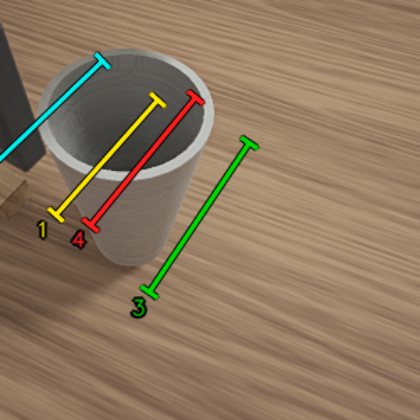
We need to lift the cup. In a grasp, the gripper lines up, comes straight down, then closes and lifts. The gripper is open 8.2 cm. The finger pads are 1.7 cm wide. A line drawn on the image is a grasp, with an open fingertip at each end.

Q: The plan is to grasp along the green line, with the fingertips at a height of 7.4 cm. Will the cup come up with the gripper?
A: No.
